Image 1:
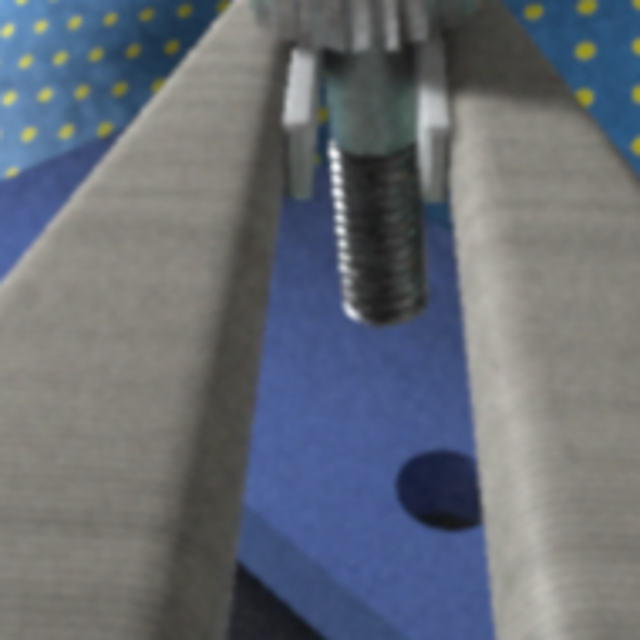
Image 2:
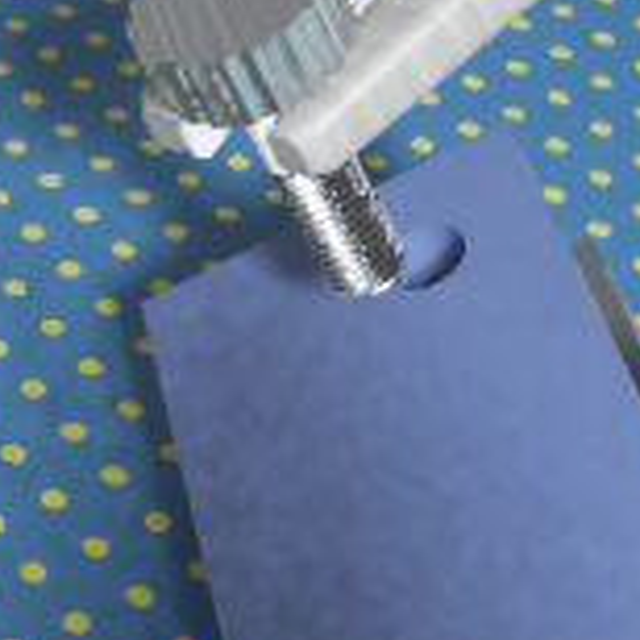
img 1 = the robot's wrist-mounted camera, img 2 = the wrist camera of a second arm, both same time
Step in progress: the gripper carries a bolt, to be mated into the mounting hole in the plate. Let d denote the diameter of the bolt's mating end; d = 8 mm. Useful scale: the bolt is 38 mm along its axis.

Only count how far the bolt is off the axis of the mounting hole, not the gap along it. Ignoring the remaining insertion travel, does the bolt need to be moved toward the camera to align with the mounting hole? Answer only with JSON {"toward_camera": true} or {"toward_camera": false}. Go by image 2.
{"toward_camera": false}

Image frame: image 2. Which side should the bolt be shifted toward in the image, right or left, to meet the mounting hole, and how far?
Right, 5 mm

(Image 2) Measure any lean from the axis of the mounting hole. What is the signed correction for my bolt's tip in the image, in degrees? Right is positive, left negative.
4°

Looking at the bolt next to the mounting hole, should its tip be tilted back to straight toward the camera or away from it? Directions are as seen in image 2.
Its tip should be tilted back toward the camera.
